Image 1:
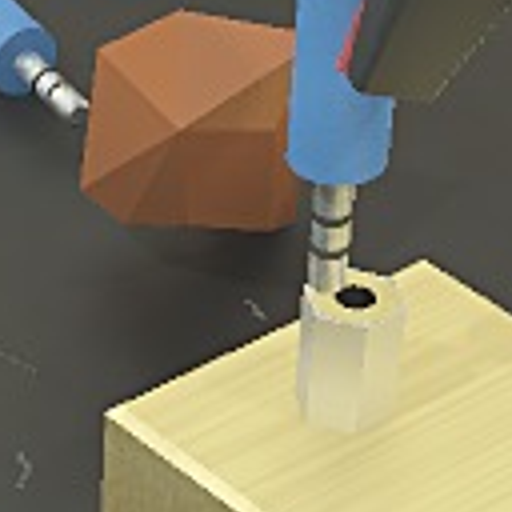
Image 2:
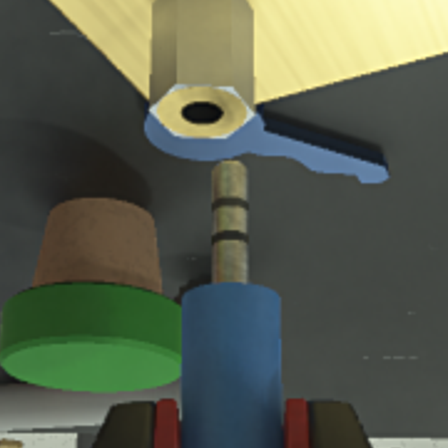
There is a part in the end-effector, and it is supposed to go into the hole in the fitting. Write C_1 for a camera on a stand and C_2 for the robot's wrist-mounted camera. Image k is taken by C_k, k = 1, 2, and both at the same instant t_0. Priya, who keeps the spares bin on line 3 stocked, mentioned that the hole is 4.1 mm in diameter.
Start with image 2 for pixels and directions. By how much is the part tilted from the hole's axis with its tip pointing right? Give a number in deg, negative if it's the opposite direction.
0

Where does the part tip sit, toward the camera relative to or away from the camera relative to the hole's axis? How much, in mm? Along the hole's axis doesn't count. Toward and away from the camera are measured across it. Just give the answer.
Away, 3.9 mm

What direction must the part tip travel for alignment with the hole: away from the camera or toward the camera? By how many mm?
Toward, 3.9 mm
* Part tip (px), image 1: [326, 287]
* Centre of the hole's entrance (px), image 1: [355, 297]
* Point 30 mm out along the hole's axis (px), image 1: [386, 13]
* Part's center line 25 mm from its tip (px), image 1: [346, 49]
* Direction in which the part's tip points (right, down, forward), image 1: [0.04, 0.73, 0.68]
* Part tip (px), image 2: [230, 166]
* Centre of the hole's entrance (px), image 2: [202, 112]
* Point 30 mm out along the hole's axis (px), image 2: [199, 422]
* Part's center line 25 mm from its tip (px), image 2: [231, 416]
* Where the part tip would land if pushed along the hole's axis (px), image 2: [229, 135]
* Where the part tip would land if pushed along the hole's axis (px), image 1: [322, 318]

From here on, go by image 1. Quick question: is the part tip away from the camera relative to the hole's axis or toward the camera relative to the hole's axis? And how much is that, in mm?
Toward, 3.8 mm

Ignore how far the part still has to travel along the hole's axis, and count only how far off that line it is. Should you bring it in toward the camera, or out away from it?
Out away from it

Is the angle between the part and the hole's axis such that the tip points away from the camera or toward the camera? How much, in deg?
0 degrees
